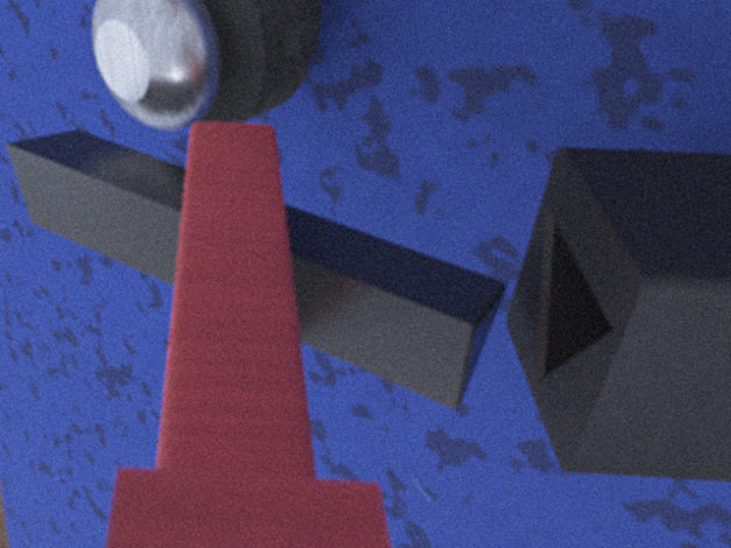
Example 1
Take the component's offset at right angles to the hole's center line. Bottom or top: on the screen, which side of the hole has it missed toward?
bottom
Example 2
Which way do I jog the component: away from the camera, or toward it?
toward
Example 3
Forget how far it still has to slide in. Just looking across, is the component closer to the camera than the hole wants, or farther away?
farther away
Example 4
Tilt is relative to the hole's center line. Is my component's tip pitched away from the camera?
No.
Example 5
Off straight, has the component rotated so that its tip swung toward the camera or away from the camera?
Toward the camera
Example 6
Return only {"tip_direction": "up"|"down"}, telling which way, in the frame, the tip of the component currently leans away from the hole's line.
{"tip_direction": "down"}
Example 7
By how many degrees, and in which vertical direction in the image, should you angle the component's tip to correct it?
19° up
